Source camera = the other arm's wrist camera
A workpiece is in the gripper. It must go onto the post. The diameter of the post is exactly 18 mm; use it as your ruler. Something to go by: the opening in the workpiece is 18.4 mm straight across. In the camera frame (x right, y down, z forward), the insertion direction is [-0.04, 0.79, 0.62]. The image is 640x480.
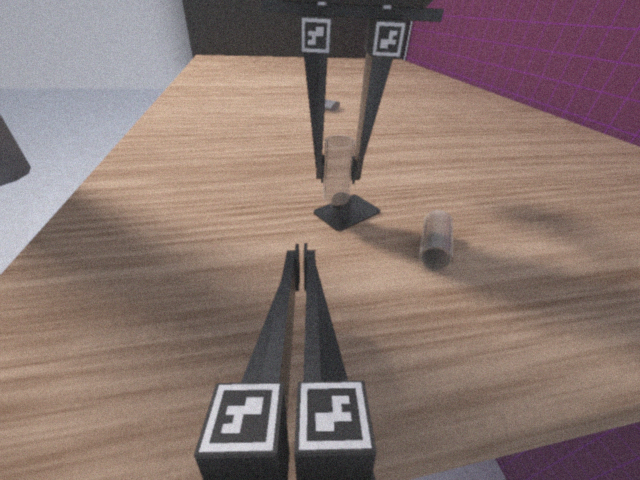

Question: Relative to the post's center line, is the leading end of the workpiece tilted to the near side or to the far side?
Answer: far side
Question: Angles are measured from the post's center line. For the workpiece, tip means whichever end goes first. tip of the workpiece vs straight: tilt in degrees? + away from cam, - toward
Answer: +4°
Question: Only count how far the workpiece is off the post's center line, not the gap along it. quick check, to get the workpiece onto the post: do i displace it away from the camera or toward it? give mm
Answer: away from the camera, 5.6 mm
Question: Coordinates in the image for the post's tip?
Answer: (342, 196)
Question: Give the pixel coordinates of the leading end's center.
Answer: (335, 197)
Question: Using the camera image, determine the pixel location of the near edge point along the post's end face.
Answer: (341, 200)
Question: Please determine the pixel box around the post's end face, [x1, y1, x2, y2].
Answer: [334, 192, 350, 200]
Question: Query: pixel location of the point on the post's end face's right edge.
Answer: (350, 197)
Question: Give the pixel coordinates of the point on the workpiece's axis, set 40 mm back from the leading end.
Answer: (339, 152)
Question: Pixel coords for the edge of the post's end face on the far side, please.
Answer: (342, 192)
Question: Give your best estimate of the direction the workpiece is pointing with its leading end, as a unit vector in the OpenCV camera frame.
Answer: [-0.02, 0.75, 0.66]
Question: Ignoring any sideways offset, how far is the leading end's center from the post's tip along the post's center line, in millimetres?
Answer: 1.3 mm
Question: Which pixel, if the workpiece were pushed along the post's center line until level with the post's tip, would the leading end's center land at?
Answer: (335, 199)
